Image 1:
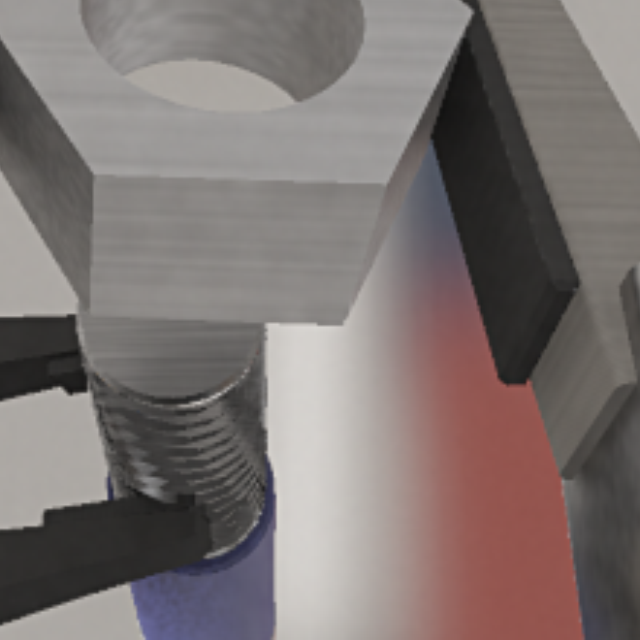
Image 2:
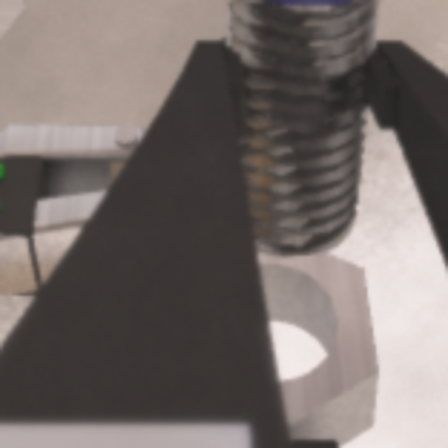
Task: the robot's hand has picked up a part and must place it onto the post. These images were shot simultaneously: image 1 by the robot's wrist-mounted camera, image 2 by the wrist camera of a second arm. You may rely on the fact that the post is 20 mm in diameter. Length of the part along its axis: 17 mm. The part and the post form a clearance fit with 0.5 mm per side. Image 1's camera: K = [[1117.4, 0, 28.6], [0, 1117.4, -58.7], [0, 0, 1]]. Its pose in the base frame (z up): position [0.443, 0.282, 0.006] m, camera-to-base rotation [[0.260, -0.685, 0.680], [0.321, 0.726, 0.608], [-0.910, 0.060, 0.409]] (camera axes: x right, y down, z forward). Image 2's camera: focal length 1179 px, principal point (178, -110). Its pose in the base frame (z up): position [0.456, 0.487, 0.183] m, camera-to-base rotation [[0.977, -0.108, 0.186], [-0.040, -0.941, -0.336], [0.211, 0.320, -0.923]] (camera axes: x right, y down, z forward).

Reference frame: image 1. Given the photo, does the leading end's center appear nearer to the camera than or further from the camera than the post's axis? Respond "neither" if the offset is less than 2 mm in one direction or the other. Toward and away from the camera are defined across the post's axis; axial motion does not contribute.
neither
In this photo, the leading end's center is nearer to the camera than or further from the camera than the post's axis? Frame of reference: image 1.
Nearer
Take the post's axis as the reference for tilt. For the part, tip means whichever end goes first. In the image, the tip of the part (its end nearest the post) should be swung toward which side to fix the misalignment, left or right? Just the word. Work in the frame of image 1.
right
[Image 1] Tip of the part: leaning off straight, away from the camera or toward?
Toward
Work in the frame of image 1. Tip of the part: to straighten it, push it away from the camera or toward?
Away
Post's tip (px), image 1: (168, 311)
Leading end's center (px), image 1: (201, 150)
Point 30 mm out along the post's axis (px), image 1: (145, 133)
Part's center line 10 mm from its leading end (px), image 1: (211, 69)
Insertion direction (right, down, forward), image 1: [0.15, 0.72, 0.67]
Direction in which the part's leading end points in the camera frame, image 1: [0.02, 0.76, 0.65]
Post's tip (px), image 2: (289, 210)
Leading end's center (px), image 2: (272, 319)
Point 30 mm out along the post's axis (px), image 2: (280, 348)
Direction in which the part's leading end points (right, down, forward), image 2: [-0.05, -0.79, -0.61]
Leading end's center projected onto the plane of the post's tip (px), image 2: (279, 188)
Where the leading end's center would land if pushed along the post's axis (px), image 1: (213, 319)
